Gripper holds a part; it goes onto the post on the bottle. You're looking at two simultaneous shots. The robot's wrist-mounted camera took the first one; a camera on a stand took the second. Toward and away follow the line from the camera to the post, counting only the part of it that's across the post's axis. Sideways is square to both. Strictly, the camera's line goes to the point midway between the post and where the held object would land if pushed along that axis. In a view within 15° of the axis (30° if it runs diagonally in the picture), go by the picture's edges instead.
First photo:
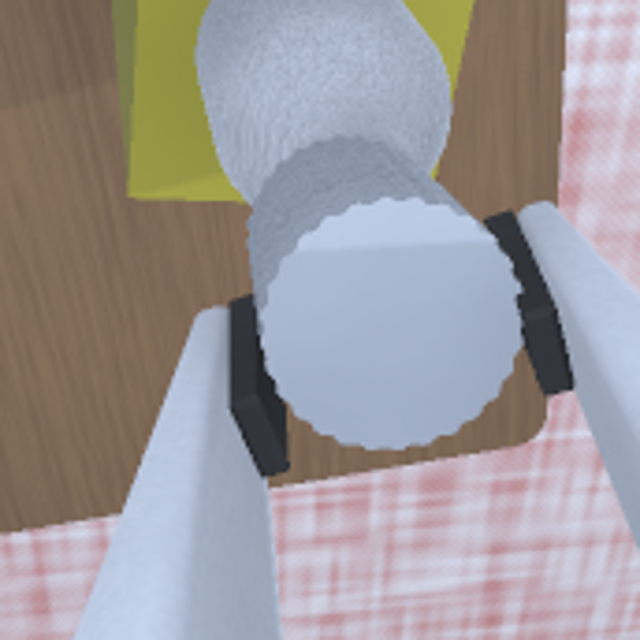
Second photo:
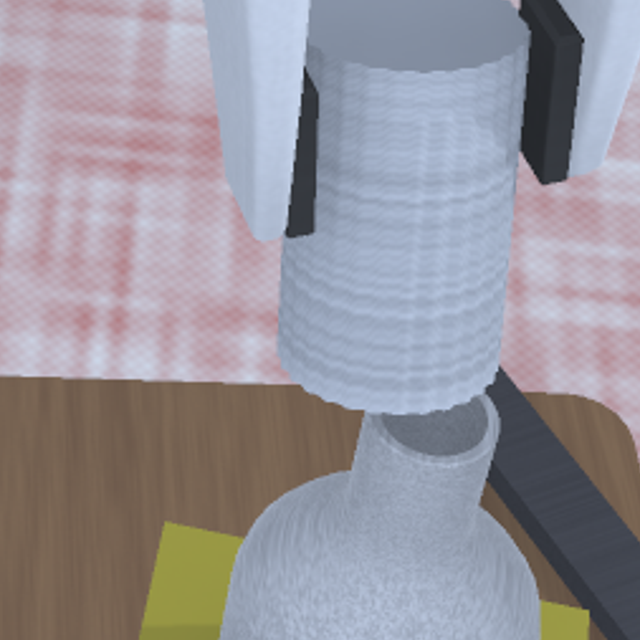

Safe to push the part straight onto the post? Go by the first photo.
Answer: No. Tilt the part's tail end 16° to the far side, pivoting on its leading end. Shift the part 4 mm right and 3 mm to the far side. Then push it straight on.

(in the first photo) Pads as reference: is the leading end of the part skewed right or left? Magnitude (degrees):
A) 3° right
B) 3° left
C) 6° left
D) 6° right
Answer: C
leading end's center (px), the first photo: (344, 232)
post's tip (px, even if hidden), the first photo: (380, 223)
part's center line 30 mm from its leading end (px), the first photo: (391, 326)
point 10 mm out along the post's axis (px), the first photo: (404, 274)
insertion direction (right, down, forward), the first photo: [-0.11, -0.59, 0.80]
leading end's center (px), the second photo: (386, 355)
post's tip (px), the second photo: (433, 414)
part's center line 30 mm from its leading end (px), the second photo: (410, 29)
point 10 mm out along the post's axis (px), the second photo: (454, 334)
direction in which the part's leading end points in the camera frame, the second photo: [0.04, 0.88, 0.47]
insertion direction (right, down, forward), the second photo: [-0.01, 0.72, 0.70]
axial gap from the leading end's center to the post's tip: 5 mm
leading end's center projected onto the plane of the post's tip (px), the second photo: (378, 392)
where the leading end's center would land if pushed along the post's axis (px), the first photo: (335, 210)

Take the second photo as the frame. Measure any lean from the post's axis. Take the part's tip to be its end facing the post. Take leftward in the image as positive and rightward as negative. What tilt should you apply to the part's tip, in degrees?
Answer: 8°
